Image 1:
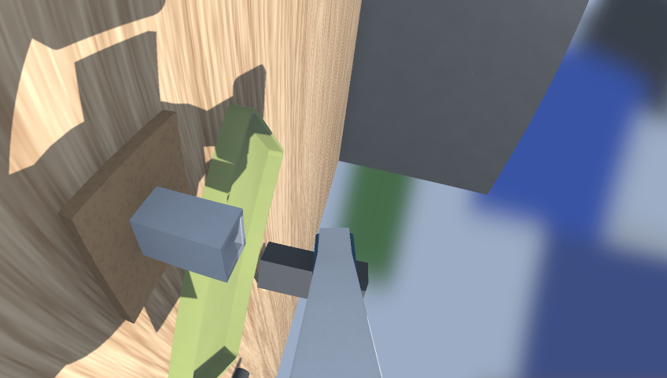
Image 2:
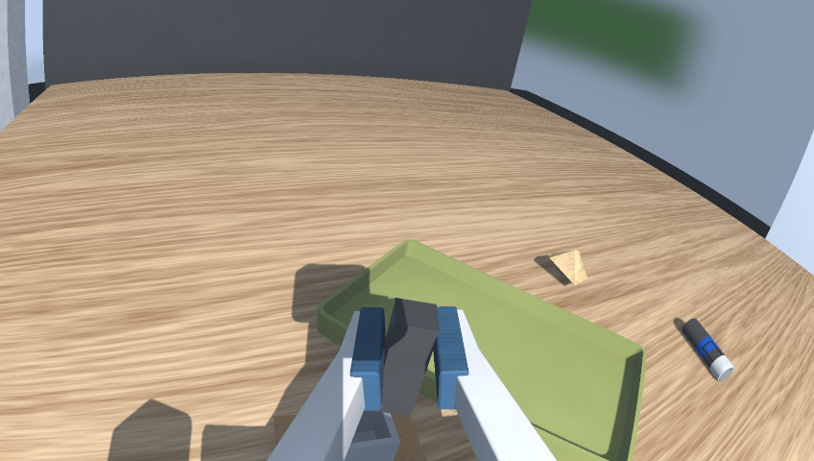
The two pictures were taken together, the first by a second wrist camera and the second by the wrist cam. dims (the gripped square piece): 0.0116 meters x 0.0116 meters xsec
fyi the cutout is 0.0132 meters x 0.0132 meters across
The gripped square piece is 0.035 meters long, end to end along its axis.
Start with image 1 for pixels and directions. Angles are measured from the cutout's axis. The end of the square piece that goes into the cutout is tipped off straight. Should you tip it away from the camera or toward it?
away
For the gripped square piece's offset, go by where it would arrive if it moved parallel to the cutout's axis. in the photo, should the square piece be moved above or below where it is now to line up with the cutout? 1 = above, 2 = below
1
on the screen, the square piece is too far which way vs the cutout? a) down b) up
a
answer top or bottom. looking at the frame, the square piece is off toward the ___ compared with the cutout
bottom
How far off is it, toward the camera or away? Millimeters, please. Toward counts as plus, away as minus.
-7.4 mm
